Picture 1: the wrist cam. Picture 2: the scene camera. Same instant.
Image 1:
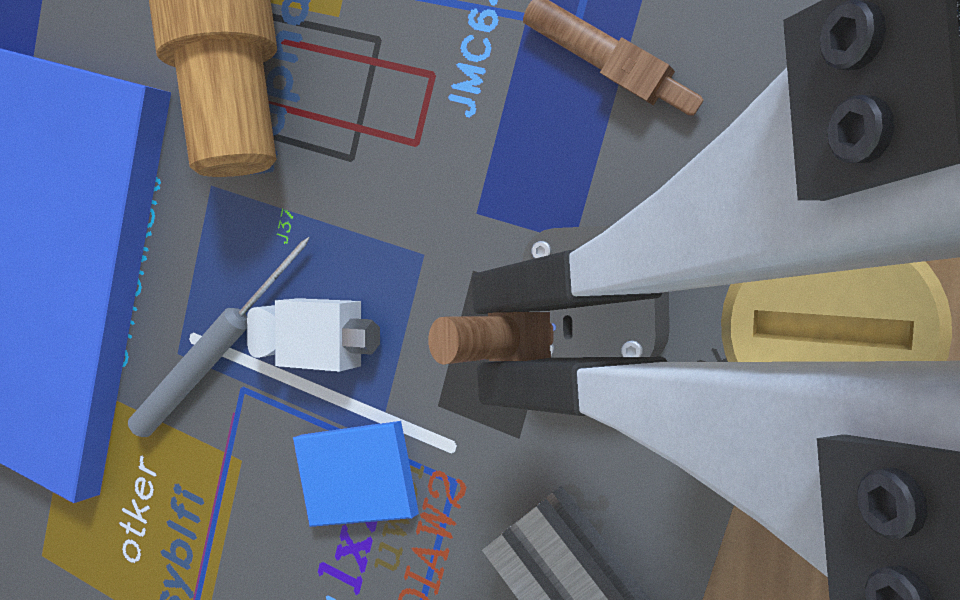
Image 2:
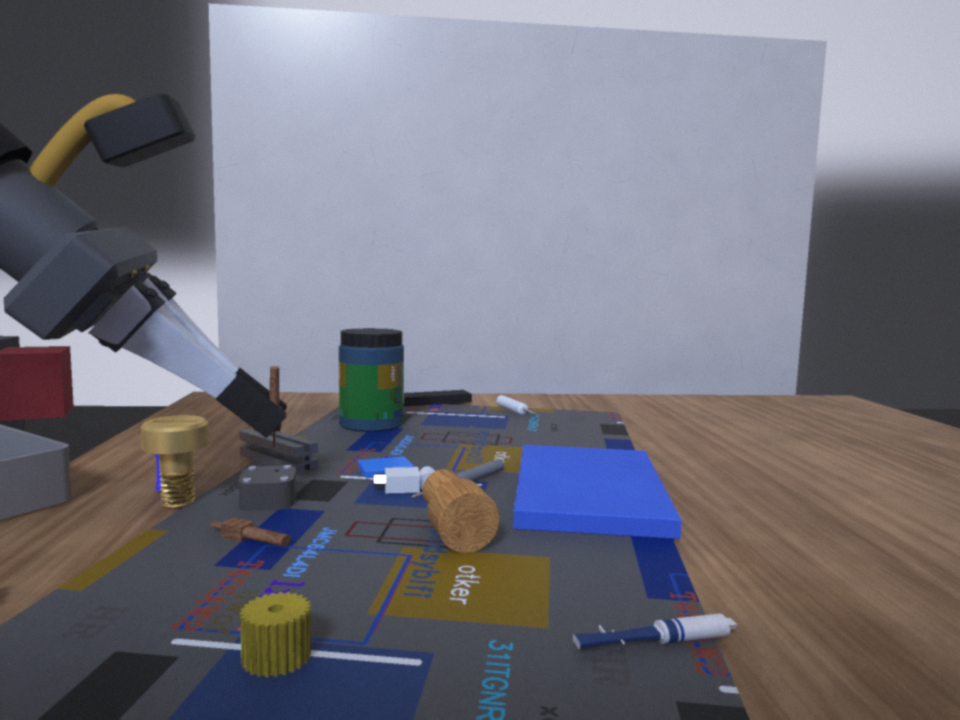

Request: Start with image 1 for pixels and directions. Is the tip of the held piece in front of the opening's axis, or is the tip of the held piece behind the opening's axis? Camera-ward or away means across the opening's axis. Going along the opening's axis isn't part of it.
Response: In front
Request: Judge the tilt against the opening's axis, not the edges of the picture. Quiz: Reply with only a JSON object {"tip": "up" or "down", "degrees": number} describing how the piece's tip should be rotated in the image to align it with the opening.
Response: {"tip": "up", "degrees": 5}
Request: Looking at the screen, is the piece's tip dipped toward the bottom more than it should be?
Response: Yes
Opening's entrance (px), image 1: (567, 327)
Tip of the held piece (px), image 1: (550, 334)
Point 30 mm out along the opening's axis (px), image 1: (524, 339)
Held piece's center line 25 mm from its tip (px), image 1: (506, 336)
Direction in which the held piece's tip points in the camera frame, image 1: [0.43, 0.02, 0.90]
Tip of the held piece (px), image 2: (274, 445)
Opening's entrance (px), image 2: (277, 470)
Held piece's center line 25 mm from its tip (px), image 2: (274, 408)
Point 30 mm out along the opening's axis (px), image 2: (276, 425)
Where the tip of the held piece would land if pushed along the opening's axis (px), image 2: (274, 470)
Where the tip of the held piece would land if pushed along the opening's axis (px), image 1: (573, 327)
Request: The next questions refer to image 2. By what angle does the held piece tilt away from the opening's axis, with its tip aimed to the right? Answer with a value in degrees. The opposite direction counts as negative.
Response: -1
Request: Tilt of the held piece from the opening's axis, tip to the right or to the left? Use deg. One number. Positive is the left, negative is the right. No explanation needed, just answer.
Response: 1
